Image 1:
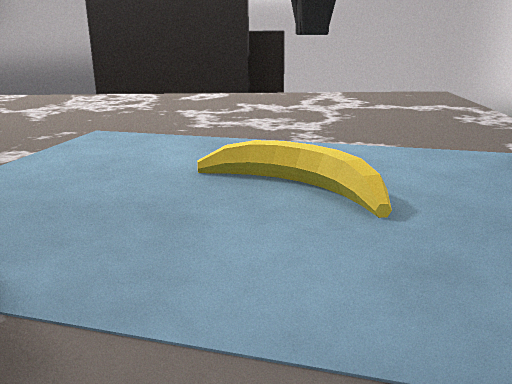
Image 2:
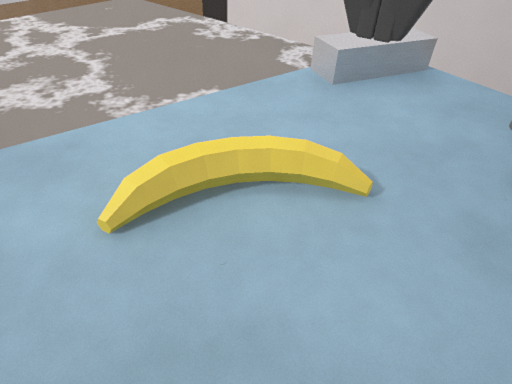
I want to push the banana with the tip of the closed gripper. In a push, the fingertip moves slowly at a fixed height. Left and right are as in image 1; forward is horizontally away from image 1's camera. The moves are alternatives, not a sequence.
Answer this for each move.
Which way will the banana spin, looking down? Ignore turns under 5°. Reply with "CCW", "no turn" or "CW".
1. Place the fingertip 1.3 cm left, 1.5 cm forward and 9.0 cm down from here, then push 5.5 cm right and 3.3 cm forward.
CCW
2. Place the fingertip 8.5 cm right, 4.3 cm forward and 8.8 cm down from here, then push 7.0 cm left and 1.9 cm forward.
CW
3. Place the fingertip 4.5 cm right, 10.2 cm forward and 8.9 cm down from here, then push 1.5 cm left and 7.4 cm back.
CW
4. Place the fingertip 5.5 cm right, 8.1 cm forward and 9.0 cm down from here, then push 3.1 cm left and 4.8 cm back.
CW
